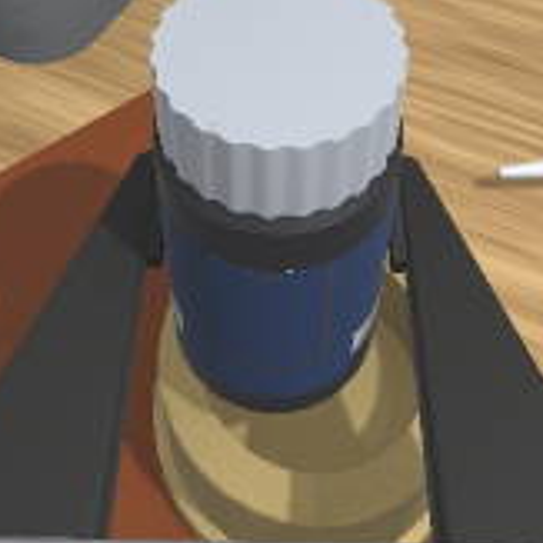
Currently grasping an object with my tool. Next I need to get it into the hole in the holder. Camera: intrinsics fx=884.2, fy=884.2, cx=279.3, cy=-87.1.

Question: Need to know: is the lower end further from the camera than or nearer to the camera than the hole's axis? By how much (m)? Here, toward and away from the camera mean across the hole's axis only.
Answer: 0.0005 m further

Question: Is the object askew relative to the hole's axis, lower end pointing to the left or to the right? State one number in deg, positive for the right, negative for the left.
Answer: 0
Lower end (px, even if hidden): [274, 314]
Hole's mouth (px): [314, 345]
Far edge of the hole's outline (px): [317, 241]
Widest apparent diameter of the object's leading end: 173 px
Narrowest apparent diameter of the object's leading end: 167 px
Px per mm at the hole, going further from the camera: 6.2
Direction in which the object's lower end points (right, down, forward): [-0.01, 0.79, 0.61]
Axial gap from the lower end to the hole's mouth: 0.0081 m
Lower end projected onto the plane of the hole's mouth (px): [274, 340]
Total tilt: 0°
